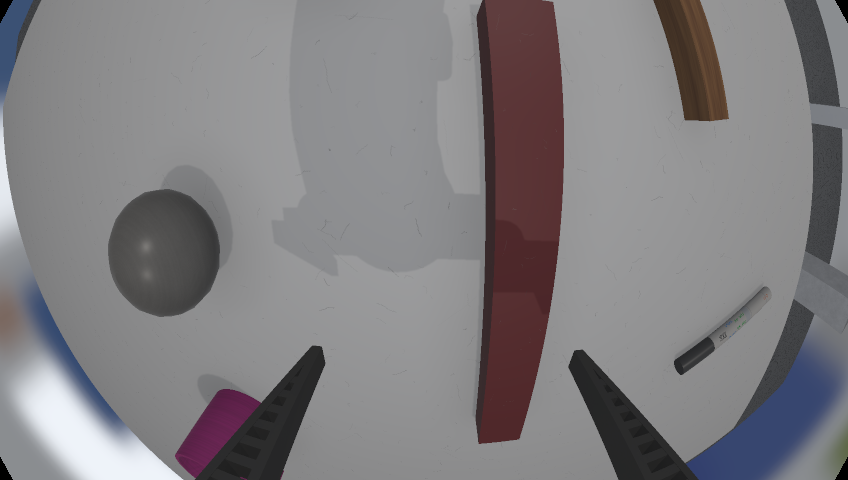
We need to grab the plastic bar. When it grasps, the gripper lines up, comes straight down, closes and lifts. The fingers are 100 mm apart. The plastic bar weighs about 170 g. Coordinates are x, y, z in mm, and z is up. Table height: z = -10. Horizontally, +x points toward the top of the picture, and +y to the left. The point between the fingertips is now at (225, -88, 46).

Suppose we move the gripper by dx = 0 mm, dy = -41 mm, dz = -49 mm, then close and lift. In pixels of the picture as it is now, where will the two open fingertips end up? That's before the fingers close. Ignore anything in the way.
(429, 296) and (600, 295)

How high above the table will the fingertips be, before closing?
7 mm

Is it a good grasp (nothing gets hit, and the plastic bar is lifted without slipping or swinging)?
Yes

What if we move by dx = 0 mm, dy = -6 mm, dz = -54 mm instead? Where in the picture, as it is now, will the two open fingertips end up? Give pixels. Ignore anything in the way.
(365, 291) and (545, 295)
